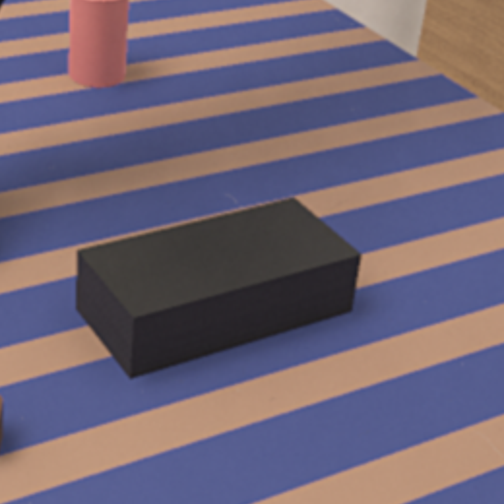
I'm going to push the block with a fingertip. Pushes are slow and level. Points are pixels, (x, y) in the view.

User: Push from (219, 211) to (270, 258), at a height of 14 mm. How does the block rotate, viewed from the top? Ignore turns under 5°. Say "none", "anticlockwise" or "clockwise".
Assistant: clockwise
